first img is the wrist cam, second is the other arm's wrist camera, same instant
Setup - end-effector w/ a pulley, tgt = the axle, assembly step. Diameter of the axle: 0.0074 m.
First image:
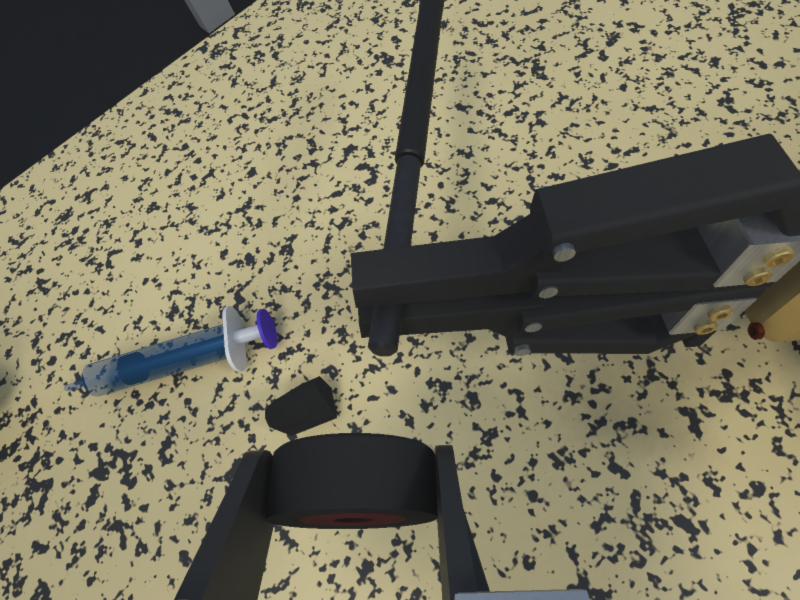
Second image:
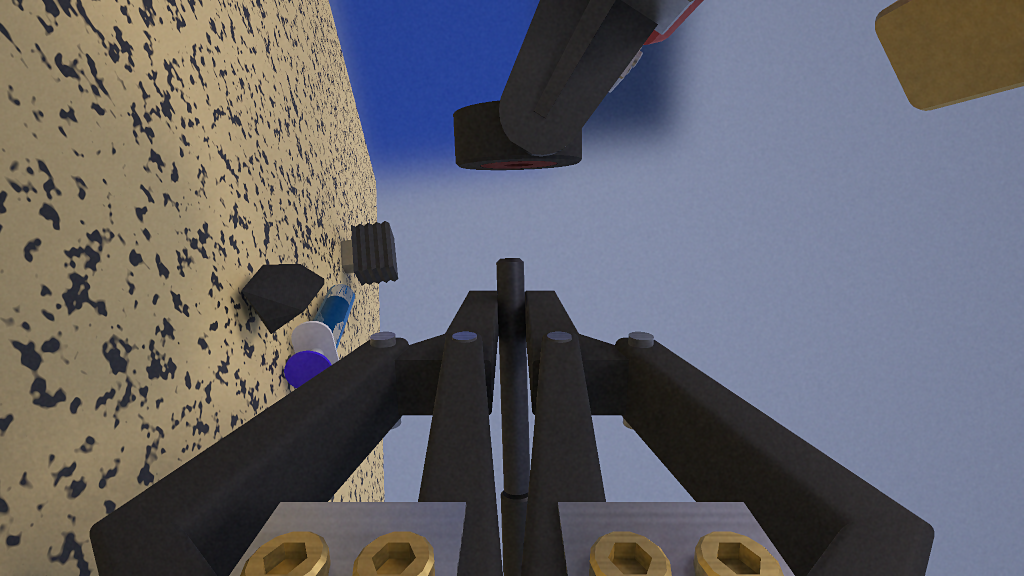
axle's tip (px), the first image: (382, 352)
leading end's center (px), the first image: (355, 453)
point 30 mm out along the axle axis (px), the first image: (363, 482)
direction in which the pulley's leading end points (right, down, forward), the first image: [-0.02, -0.86, 0.51]
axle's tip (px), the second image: (509, 258)
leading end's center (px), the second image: (518, 165)
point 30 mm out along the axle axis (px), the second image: (506, 143)
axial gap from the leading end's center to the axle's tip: 24.9 mm
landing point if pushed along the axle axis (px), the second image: (521, 258)
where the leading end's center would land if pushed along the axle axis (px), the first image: (371, 345)

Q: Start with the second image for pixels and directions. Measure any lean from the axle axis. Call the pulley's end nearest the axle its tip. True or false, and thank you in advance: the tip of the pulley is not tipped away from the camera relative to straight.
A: False

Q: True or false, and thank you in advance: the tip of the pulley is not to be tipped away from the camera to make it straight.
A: True

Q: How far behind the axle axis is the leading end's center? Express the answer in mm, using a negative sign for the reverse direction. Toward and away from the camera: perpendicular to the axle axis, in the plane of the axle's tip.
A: +2.3

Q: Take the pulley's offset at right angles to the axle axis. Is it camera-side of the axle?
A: No.

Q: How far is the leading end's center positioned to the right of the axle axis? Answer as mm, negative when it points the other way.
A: +3.2

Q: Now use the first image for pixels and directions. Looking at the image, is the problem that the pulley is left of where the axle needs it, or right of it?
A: It's left of it.

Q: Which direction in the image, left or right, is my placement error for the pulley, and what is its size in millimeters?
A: Left, 2.6 mm
